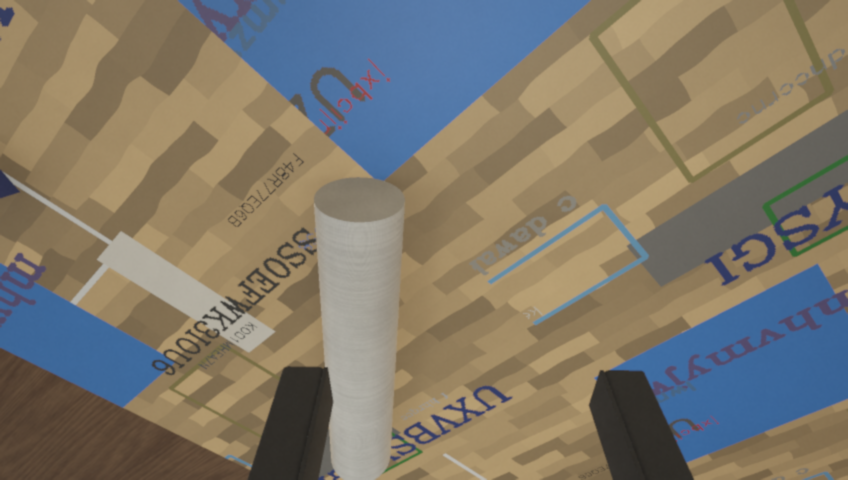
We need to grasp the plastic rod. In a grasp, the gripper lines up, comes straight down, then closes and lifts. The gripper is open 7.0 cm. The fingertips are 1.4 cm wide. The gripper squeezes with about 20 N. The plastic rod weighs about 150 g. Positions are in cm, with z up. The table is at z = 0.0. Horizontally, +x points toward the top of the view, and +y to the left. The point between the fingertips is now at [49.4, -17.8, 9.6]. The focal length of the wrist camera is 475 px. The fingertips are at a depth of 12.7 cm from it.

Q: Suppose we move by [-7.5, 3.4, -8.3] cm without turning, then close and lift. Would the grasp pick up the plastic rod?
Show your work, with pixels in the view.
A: Open fingertips: [307, 346] and [447, 348]
Their height above the table: 1.3 cm
Way in: clear.
The fingers overlap it by 2.2 cm from their tips.
Width at the pads: 3.5 cm
Once gripped, the pads press on it head-on.
Weight: about 150 g
Center of mass: [360, 353], 0.0 cm horizontally from the middle of where it's gripped
The pads can hold that.
Answer: Yes.

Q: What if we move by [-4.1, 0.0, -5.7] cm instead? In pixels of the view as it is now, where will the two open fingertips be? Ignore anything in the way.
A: [365, 336] and [534, 338]

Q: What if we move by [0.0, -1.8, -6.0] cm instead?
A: [408, 253] and [597, 255]

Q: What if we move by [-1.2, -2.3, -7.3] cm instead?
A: [421, 257] and [593, 259]

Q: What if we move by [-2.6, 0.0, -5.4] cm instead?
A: [362, 315] and [540, 317]

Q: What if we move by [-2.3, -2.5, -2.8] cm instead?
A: [425, 362] and [630, 364]

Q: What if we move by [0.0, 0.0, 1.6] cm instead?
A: [319, 440] and [613, 444]

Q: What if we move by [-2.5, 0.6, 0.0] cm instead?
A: [319, 438] and [556, 441]

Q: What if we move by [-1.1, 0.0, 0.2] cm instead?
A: [334, 416] and [587, 419]
